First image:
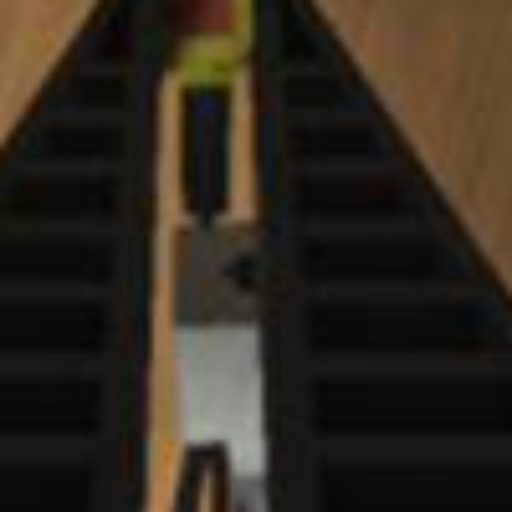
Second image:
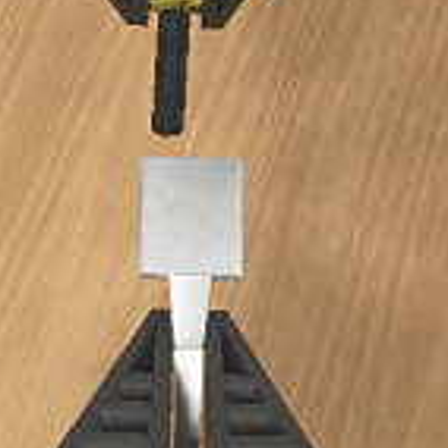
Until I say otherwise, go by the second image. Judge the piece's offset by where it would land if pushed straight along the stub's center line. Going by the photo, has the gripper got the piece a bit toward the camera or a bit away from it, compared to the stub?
A bit toward the camera, 3.3 mm.

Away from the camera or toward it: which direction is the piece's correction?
Away from the camera.

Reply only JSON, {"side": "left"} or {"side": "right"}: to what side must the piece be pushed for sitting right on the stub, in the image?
{"side": "left"}

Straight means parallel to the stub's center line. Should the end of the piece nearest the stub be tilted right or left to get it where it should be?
right
